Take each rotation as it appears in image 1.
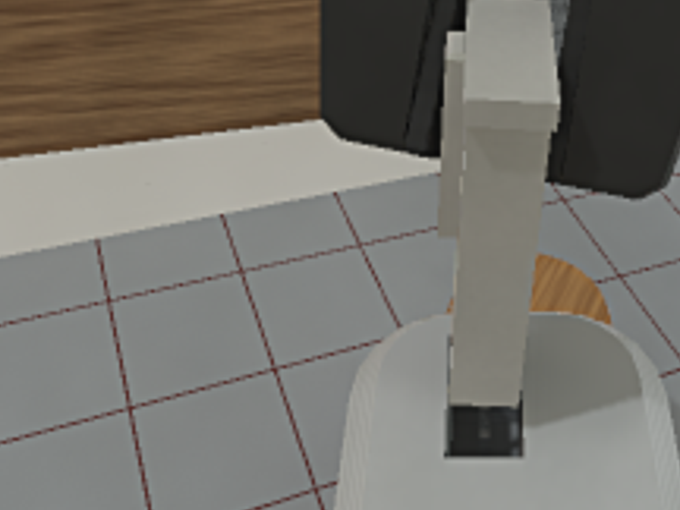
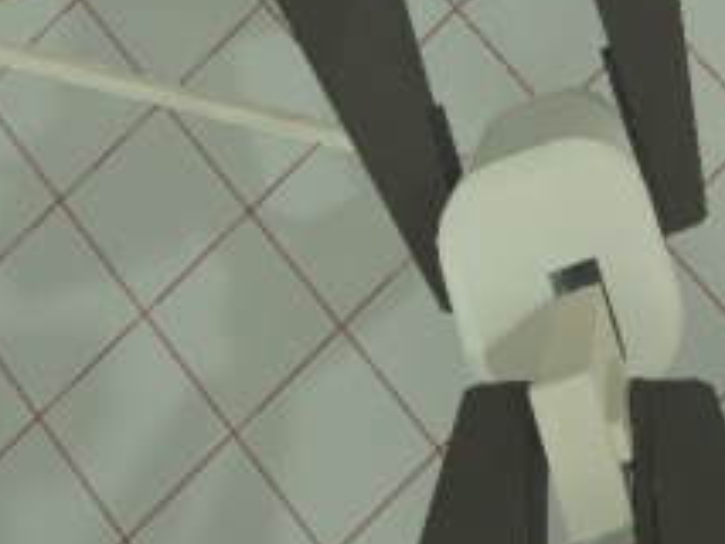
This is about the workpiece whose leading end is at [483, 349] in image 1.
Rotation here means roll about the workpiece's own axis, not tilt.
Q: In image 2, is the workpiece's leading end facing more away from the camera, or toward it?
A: Away
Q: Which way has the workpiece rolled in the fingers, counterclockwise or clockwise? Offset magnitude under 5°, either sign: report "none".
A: Counterclockwise
